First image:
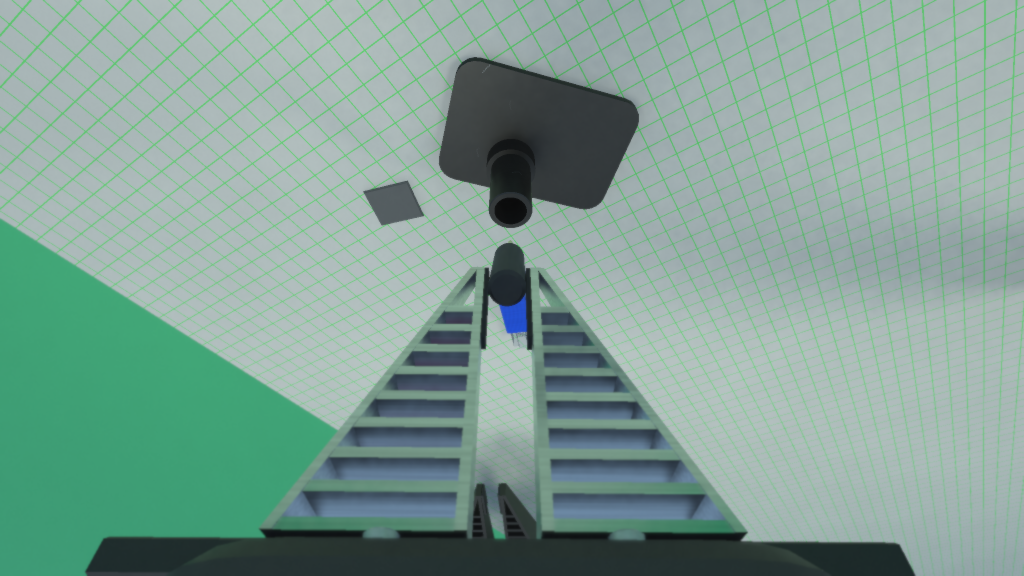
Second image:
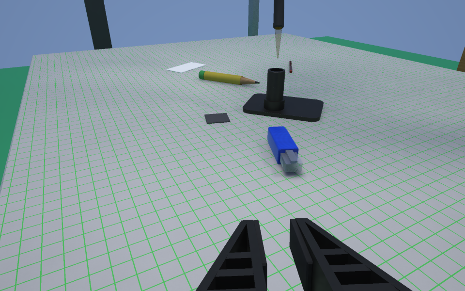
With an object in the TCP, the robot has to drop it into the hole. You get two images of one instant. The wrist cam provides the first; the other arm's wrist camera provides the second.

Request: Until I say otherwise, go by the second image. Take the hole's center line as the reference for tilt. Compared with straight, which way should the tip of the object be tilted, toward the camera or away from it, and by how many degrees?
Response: Away from the camera, 28°

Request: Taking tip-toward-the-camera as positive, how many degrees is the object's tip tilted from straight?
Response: 28 degrees

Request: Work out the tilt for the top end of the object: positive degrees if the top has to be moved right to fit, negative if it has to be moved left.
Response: +2°

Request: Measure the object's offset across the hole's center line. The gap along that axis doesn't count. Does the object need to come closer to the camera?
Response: No.

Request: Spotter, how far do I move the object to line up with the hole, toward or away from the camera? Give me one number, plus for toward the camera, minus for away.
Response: -5 mm
